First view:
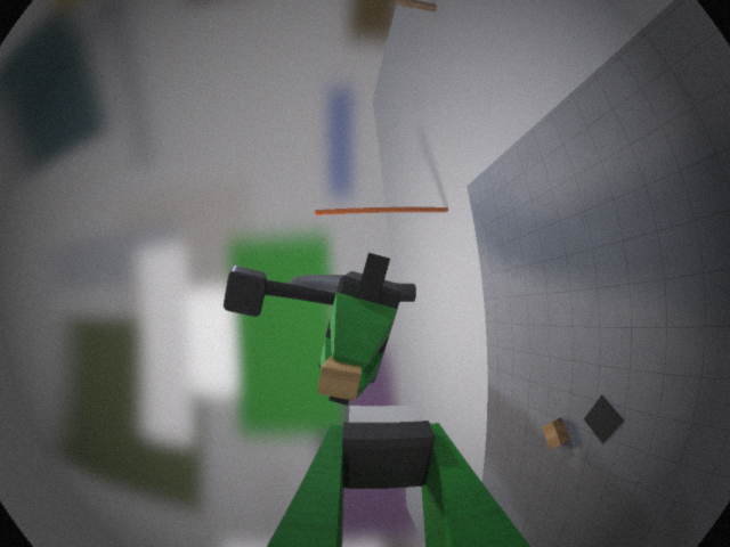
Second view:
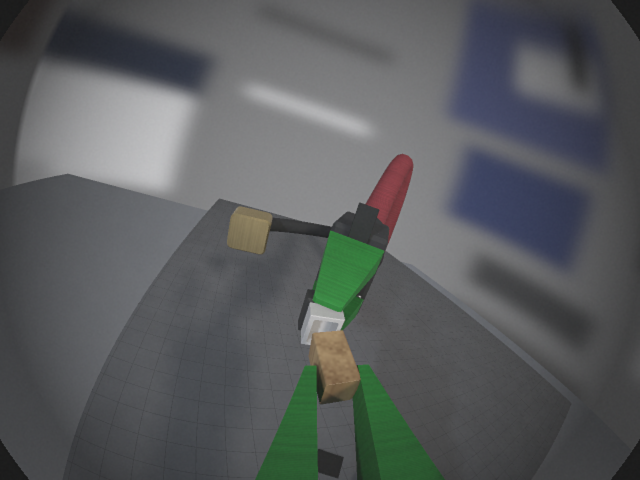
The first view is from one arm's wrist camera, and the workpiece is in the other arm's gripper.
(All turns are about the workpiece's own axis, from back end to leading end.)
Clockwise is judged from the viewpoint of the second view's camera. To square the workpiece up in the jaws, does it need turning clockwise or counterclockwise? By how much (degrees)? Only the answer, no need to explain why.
6° counterclockwise
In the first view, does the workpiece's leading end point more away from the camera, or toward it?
Toward
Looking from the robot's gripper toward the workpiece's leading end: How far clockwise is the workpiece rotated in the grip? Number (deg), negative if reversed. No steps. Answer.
6
